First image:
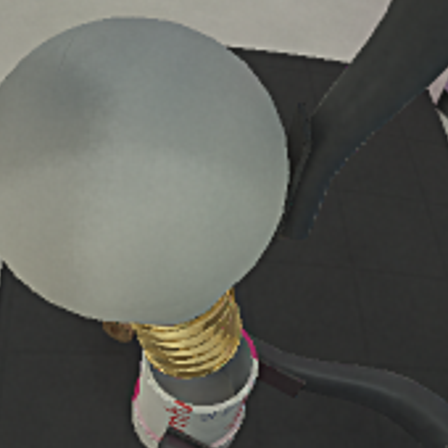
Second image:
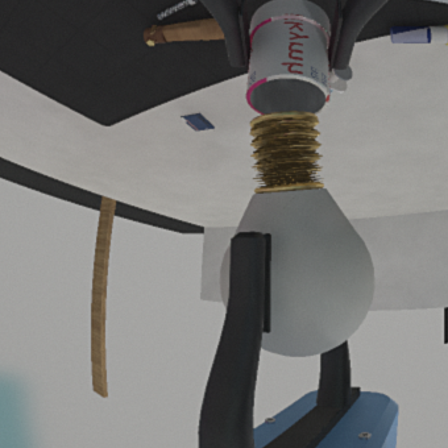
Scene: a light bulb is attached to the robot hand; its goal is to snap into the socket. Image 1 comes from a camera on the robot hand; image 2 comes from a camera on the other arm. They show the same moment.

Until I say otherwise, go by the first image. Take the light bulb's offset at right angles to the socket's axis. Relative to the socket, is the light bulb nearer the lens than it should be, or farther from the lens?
Farther
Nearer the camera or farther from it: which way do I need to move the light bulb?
Nearer the camera.
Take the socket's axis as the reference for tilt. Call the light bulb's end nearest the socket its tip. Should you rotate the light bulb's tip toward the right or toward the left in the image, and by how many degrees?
Toward the left, 17°
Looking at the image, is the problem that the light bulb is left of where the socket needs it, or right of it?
It's left of it.
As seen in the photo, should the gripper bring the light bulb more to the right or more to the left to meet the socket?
It should bring it more to the right.
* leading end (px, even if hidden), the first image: [192, 336]
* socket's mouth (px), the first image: [200, 357]
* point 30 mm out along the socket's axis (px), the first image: [217, 294]
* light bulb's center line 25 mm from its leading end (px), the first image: [171, 278]
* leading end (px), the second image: [283, 119]
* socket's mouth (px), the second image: [288, 100]
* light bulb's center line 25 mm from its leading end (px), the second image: [289, 188]
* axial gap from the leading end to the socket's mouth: 6 mm
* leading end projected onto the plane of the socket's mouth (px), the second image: [284, 105]
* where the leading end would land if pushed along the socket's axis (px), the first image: [190, 347]
